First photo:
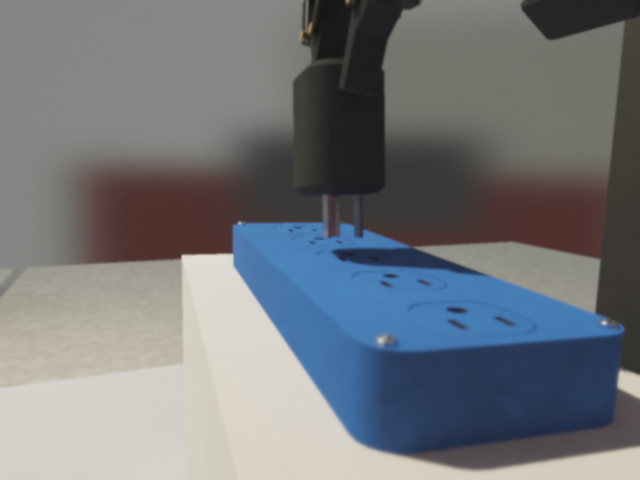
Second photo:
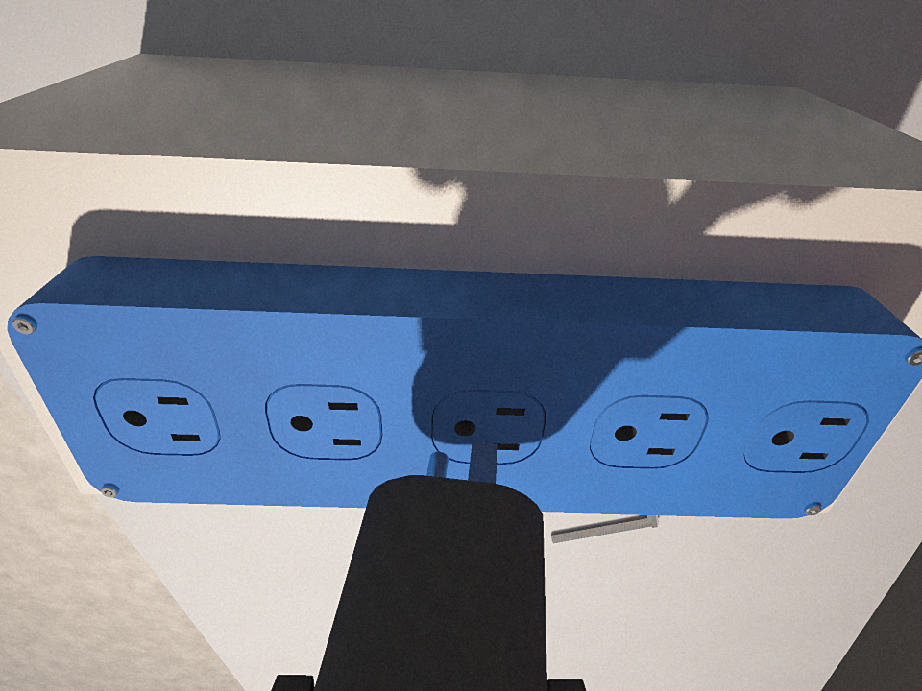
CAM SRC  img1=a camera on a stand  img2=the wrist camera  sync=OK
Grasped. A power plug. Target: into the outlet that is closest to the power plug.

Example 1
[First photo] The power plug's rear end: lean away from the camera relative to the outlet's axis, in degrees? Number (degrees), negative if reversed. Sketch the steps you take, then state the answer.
If it were straight, the power plug would be seen about 82° from end-on
It's seen about 87° from end-on
Its rear end leans 87 - 82 = 5° further from the camera, so its tip points nearer to the camera
Answer: 5

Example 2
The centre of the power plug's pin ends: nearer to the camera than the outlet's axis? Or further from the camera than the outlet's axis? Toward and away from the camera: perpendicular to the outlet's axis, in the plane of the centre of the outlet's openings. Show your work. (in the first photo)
The first photo: tip at (338, 237), outlet at (353, 256)
The second photo: tip at (462, 459), outlet at (488, 429)
Let g be the gap along the axis, d the offset away from the first photo's camera, and s the offset to the right in the first photo
s ≈ -6.0 mm
In the first photo it looks 7.3 mm out along the axis: 0.98 g + 0.17 d = 7.3
In the second photo it looks -6.8 mm across the axis (right is positive): -0.9 d + 0.44 s = -6.8
Solving: g = 6.6 mm, d = 4.6 mm
Answer: Further

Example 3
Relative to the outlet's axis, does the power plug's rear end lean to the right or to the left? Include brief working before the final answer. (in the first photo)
Tip at (338, 237)
50 mm back along its center line: (337, 109)
If it were straight, that would be at (342, 107)
The difference has a component of 5.5 px to the left
At about 2.6 px/mm, that's 5.5 / 2.6 = 2.1 mm
Its rear end leans asin(2.1 / 50) = 2° that way, so its tip points to the right
Answer: Left
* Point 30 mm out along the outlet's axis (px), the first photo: (356, 178)
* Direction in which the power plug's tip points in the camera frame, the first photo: [0.01, 1.00, 0.05]
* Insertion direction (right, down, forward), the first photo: [-0.03, 0.99, 0.15]
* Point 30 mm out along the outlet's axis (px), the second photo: (494, 530)
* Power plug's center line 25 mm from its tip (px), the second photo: (451, 547)
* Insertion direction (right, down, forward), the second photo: [-0.01, -0.59, 0.81]
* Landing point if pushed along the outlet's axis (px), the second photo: (462, 439)
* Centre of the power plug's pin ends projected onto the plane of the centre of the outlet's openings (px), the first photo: (338, 254)
